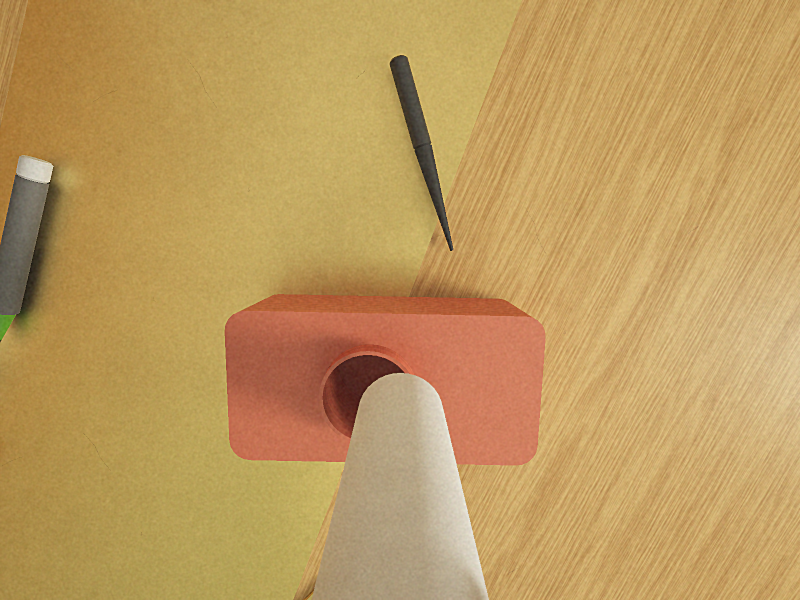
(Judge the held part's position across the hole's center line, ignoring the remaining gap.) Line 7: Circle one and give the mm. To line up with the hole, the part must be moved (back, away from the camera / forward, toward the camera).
Forward, toward the camera, 1.0 mm
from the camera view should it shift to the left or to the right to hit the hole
to the left
